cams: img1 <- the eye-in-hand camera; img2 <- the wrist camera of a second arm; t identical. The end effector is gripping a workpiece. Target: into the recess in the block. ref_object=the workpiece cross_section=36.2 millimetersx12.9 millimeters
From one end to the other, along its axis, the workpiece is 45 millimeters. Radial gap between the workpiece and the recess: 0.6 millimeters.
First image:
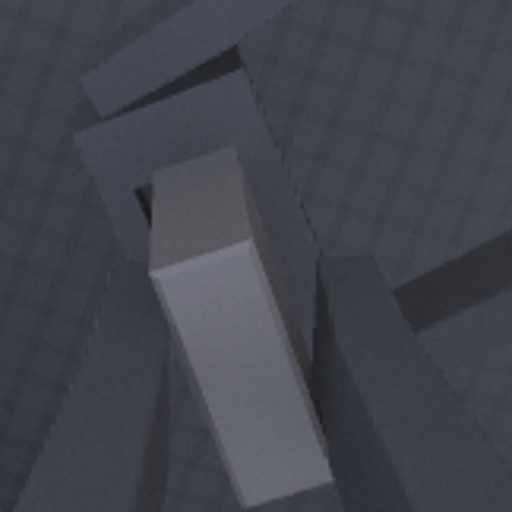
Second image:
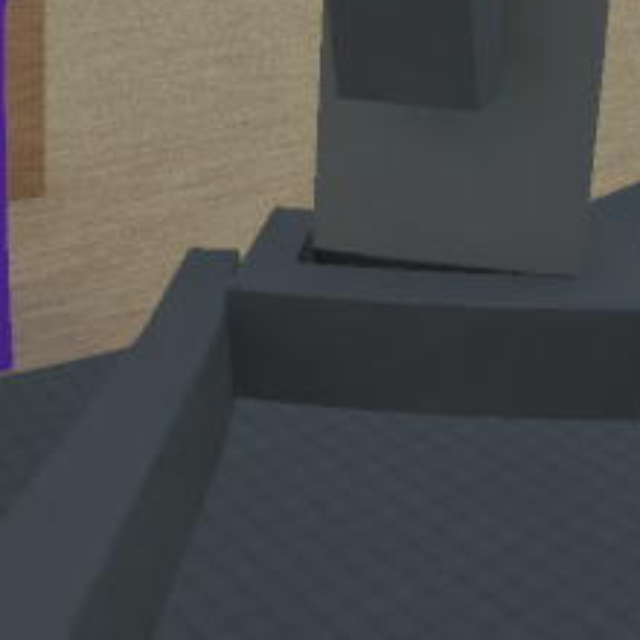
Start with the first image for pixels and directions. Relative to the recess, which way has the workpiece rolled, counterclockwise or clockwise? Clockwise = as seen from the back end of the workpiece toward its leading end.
clockwise
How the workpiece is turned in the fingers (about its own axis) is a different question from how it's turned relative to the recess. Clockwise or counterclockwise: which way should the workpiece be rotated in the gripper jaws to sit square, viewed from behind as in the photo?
Clockwise
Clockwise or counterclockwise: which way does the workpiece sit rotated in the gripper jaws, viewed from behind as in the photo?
Counterclockwise
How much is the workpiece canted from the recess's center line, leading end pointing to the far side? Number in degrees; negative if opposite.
3
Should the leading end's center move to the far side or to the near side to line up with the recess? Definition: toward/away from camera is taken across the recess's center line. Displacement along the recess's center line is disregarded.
far side
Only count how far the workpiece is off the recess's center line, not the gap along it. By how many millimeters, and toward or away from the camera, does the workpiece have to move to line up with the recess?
3 mm away from the camera.
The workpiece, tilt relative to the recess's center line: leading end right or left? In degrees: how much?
right, 1°
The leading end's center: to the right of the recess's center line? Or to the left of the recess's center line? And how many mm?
right, 2 mm
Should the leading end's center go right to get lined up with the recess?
no
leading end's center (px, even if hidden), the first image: [231, 259]
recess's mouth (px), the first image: [219, 274]
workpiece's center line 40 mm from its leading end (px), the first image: [245, 366]
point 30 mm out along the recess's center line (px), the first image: [231, 361]
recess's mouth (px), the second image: [434, 249]
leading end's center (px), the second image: [450, 249]
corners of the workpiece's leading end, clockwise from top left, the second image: [337, 219], [575, 244], [572, 278], [319, 251]
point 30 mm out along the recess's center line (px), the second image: [438, 49]
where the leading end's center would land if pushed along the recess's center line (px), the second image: [449, 258]
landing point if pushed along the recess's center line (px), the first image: [231, 255]
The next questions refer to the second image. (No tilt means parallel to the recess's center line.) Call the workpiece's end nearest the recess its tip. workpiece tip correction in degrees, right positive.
3
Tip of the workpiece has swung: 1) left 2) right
1
